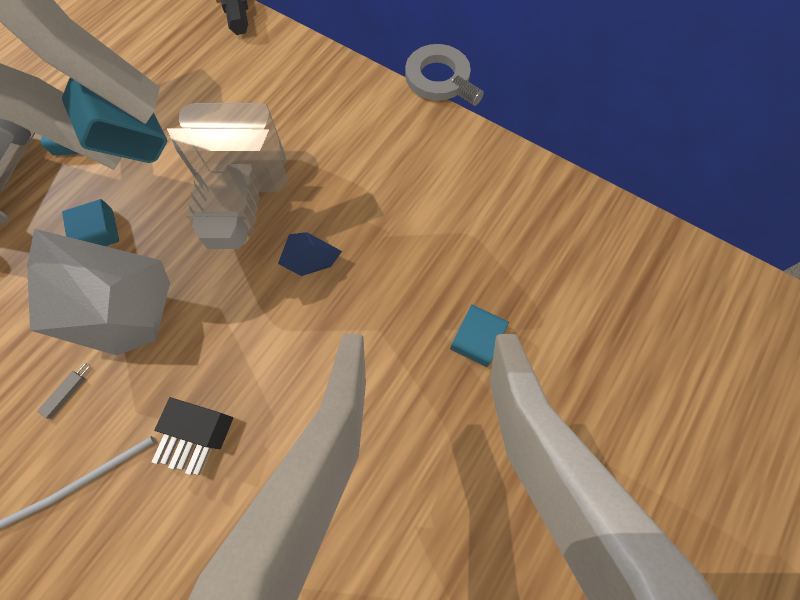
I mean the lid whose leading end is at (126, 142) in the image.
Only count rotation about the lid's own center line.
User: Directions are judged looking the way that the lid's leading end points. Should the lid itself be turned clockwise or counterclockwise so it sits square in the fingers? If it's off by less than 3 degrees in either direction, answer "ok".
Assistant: counterclockwise

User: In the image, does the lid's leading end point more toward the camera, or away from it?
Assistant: toward
